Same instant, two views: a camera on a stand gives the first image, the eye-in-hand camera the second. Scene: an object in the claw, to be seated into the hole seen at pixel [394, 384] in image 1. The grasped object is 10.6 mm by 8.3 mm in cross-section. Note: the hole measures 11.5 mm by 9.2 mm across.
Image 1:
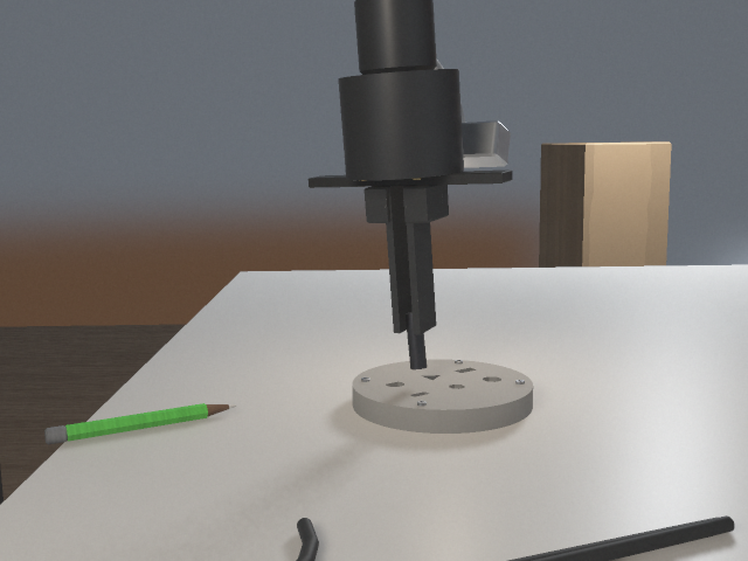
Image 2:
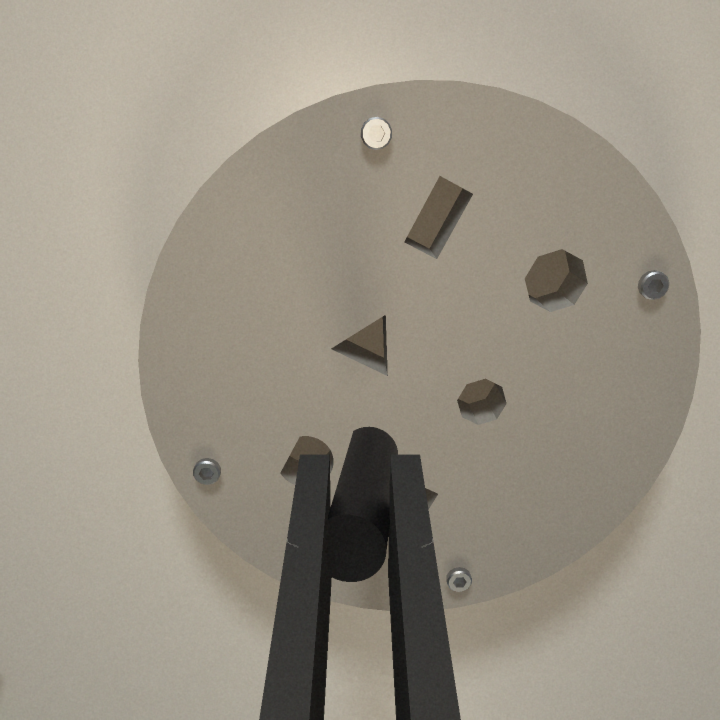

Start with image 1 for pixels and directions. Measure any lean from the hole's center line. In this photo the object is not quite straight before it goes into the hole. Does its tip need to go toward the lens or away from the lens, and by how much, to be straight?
Away from the lens, 7°

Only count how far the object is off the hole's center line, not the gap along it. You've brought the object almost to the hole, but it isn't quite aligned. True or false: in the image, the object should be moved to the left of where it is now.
True

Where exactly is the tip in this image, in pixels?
(418, 368)

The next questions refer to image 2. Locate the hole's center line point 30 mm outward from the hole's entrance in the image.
(297, 548)

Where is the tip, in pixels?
(369, 453)

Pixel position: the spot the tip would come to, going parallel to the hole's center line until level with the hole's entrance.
(367, 430)

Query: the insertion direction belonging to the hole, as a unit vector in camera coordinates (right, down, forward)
[-0.03, -0.33, 0.94]

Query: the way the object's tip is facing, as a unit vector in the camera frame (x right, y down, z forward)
[0.10, -0.27, 0.96]

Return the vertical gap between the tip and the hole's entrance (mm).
10.0 mm

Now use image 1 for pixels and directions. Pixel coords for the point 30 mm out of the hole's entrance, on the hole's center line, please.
(394, 335)

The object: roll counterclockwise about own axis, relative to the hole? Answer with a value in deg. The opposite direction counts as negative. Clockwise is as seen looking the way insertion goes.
27

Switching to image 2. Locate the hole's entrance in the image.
(305, 461)

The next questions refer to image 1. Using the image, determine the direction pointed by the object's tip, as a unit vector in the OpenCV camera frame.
[0.10, 0.99, 0.04]

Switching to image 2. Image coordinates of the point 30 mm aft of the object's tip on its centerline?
(351, 535)

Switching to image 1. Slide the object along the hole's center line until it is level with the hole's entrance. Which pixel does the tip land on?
(418, 384)

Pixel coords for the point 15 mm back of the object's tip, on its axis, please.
(415, 343)

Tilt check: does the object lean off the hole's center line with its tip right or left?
Right

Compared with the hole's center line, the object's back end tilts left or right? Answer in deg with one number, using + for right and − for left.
-5
